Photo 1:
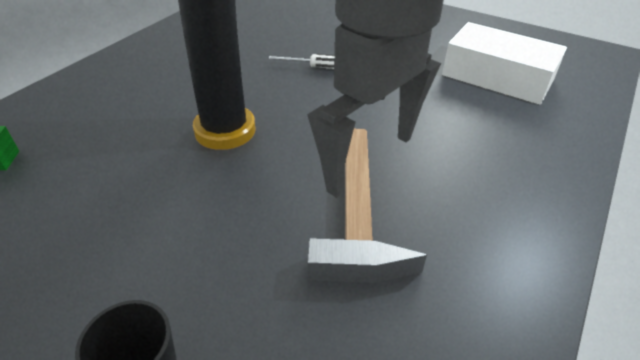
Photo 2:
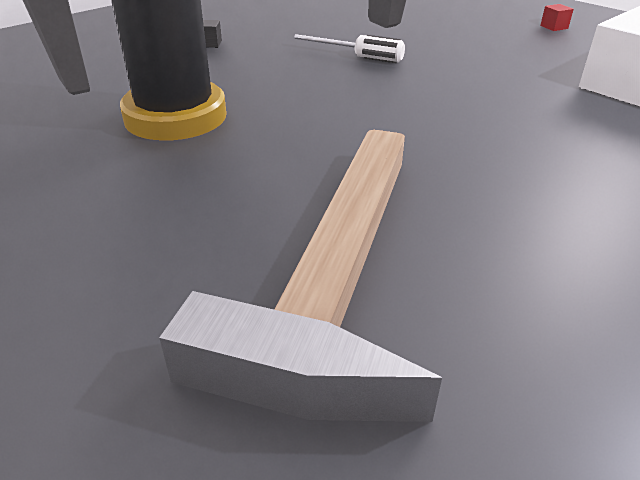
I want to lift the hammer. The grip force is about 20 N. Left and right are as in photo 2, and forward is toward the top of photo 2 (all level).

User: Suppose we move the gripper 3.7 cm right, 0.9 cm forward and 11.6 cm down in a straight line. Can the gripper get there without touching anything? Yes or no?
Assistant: Yes
